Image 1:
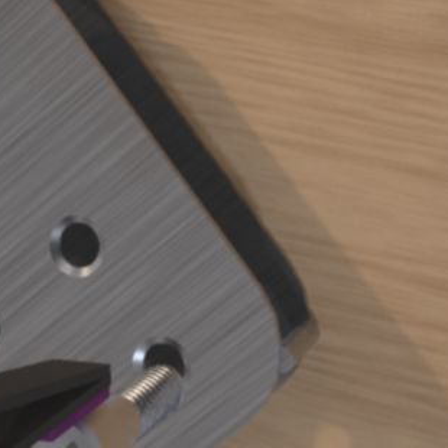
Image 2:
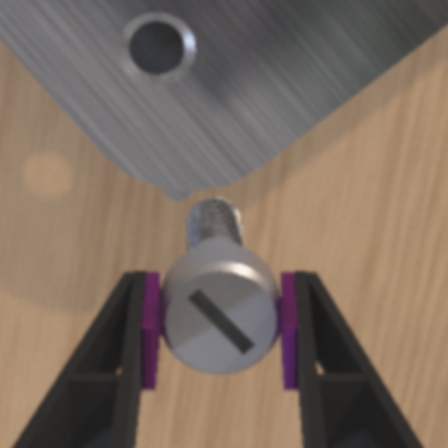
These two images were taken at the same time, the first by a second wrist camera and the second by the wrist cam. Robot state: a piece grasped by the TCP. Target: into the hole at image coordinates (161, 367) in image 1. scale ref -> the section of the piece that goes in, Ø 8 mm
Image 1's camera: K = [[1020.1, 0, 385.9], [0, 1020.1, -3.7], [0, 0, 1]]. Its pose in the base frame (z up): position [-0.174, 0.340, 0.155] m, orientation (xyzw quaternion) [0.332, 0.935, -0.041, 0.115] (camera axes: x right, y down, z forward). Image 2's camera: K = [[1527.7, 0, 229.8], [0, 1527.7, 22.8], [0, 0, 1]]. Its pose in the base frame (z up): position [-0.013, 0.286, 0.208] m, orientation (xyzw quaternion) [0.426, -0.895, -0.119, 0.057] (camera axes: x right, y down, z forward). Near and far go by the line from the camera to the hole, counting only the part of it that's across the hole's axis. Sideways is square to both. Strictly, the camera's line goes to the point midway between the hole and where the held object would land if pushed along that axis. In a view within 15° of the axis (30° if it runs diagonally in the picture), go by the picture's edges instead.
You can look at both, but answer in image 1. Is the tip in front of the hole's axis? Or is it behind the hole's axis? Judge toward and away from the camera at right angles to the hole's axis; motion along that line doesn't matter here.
in front
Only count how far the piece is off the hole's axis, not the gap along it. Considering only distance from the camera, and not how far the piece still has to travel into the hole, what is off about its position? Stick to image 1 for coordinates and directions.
It is too close to the camera
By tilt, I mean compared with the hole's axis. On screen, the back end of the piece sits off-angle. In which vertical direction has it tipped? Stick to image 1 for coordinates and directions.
Up
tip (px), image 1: (163, 388)
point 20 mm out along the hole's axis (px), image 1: (109, 407)
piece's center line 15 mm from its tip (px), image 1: (116, 422)
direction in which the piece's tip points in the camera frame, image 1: [0.24, 0.04, 0.97]
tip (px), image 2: (213, 221)
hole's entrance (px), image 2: (156, 49)
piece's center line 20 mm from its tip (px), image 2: (218, 280)
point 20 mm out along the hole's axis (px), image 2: (150, 87)
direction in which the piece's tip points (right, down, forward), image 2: [-0.04, -0.26, 0.96]
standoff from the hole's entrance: 32.1 mm
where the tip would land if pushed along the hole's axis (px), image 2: (215, 145)
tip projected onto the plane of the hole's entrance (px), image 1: (239, 325)
